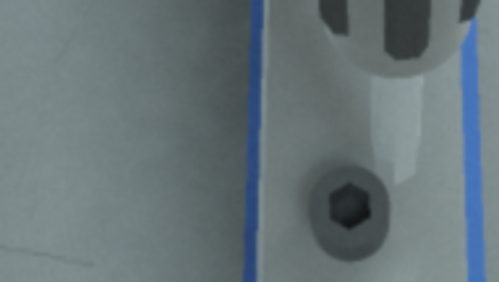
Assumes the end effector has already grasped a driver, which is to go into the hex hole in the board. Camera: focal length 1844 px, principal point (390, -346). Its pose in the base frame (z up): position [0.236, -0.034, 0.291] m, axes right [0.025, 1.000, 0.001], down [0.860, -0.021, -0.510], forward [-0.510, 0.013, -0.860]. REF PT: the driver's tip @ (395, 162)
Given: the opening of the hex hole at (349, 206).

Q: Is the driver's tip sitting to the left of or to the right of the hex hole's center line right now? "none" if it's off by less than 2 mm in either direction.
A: Right
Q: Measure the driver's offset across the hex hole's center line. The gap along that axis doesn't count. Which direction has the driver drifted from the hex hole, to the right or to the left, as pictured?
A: It has drifted to the right.
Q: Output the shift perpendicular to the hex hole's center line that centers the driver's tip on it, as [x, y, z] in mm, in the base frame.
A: [1.2, -5.3, 0.0]
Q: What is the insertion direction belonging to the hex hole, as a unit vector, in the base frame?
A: [0.00, 0.00, -1.00]
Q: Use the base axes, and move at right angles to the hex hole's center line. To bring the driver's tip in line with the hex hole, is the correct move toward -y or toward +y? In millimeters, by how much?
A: -y, 5 mm
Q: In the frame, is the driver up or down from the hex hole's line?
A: It's up from the line in the frame.
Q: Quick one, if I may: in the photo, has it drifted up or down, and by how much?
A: Up, 1 mm
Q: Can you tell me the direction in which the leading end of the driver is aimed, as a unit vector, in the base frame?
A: [0.00, 0.00, -1.00]
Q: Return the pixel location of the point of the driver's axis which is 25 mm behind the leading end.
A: (395, 94)
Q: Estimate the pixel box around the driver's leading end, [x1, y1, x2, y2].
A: [374, 141, 415, 184]
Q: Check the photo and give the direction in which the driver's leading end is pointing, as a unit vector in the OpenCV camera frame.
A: [0.00, 0.51, 0.86]
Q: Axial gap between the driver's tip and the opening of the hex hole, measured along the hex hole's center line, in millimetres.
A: Unclear when looking along the axis: roughly 0 to 21 mm. A side view would help.
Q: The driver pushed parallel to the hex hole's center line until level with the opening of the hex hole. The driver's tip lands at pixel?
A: (394, 194)
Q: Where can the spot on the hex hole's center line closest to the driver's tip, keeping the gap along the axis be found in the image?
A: (347, 175)
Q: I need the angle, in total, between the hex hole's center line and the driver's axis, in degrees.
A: 0°
